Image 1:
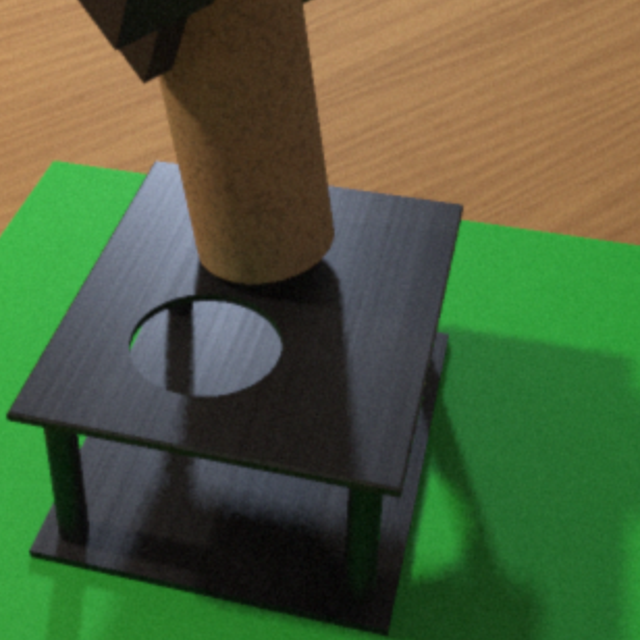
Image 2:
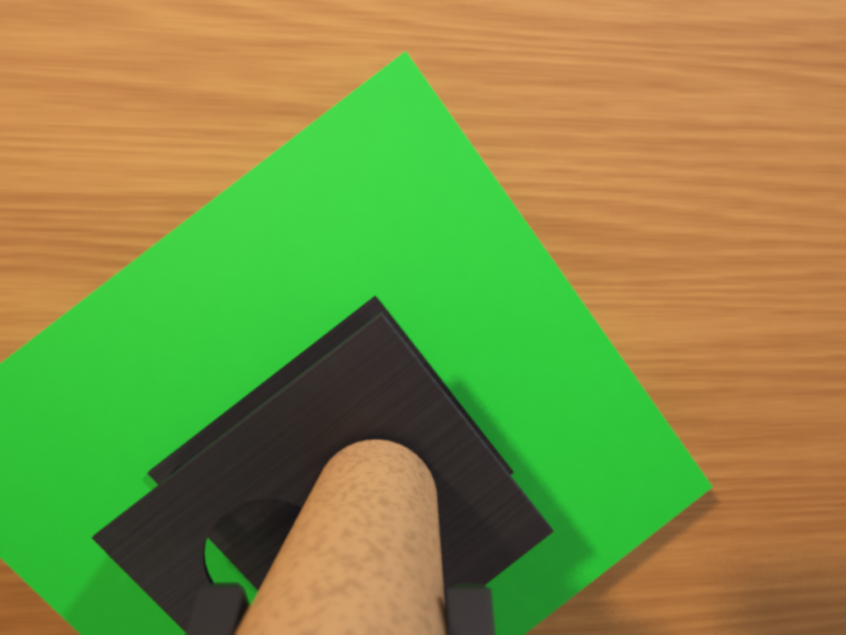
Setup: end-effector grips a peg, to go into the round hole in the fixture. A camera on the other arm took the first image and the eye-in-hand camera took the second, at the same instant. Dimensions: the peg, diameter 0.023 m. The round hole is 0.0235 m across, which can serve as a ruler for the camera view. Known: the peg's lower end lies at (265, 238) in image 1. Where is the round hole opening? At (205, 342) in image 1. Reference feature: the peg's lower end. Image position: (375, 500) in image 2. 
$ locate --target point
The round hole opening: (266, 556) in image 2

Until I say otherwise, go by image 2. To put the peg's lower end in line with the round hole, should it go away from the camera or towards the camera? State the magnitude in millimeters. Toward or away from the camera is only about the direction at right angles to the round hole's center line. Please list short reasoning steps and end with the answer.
Image 2: tip at (375, 500), round hole at (266, 556)
Image 1: tip at (265, 238), round hole at (205, 342)
Let g be the gap along the axis, d the offset away from image 2's camera, and s the offset to the right in image 2
s ≈ 19.4 mm
In image 2 it looks -13.1 mm out along the axis: 0.51 g + 0.85 d - 0.13 s = -13.1
In image 1 it looks 16.7 mm out along the axis: 0.75 g - 0.59 d + 0.31 s = 16.7
Solving: g = 3.0 mm, d = -14.3 mm
Final answer: away, 14.3 mm
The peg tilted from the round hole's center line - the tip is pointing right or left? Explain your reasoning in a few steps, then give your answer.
Tip at (375, 500)
30 mm back along its center line: (358, 580)
If it were straight, that would be at (384, 596)
The difference has a component of 27.3 px left
At about 7.25 px/mm, that's 27.3 / 7.25 = 3.8 mm
Its rear end leans asin(3.8 / 30) = 7° that way, so its tip points right
Final answer: right
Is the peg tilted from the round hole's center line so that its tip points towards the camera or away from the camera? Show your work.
Tip at (375, 500)
30 mm back along its center line: (358, 580)
If it were straight, that would be at (384, 596)
The difference has a component of 14.0 px towards the camera
At about 6.78 px/mm, that's 14.0 / 6.78 = 2.1 mm
Its rear end leans asin(2.1 / 30) = 4° that way, so its tip points away from the camera
Final answer: away
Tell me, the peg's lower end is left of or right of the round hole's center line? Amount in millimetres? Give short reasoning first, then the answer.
Tip at (375, 500), round hole at (266, 556)
Gap along the axis ≈ 3.1 mm
Pushed straight in, it lands at (375, 492)
Its miss has a component of 101.8 px right
Scale that way ≈ 5.24 px/mm
Offset = 101.8 / 5.24 = 19.4 mm
Final answer: right, 19.4 mm
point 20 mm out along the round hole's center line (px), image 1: (201, 238)
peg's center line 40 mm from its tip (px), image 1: (226, 24)
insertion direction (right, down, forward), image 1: [0.02, 0.81, 0.59]
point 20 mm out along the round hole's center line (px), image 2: (248, 624)
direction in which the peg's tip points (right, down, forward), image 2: [0.00, -0.06, 1.00]
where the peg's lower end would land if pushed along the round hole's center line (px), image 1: (265, 253)
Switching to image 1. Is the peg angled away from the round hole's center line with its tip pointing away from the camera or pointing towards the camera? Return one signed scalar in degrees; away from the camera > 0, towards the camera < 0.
0
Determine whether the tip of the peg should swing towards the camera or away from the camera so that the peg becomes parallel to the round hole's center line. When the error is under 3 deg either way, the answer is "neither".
neither
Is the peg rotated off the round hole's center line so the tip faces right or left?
right
